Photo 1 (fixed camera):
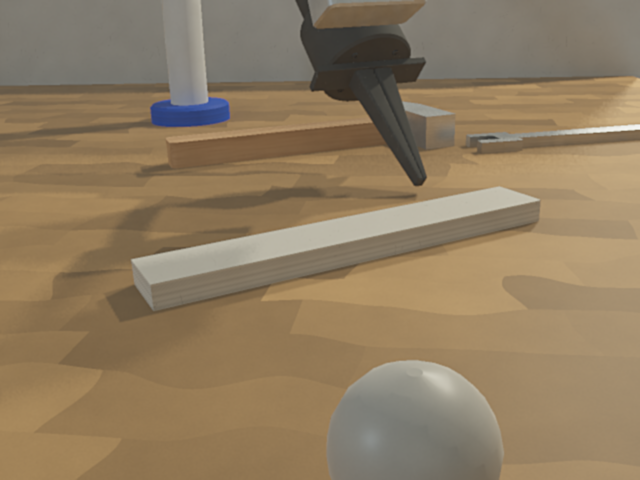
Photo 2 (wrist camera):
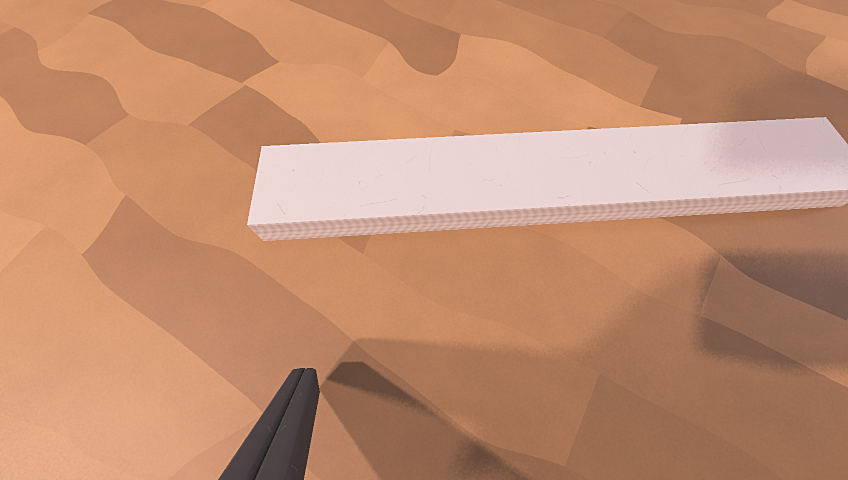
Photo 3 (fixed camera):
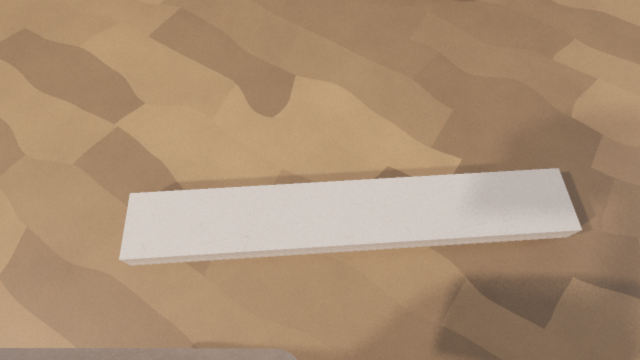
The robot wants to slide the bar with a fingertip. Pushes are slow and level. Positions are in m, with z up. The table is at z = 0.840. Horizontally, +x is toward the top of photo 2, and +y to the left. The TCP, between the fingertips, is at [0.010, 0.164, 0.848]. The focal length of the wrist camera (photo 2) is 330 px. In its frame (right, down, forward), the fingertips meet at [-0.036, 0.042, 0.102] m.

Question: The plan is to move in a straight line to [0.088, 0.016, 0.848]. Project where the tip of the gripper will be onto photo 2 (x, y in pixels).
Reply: [698, 172]

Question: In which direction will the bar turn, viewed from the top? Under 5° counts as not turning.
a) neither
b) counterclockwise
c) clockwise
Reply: b
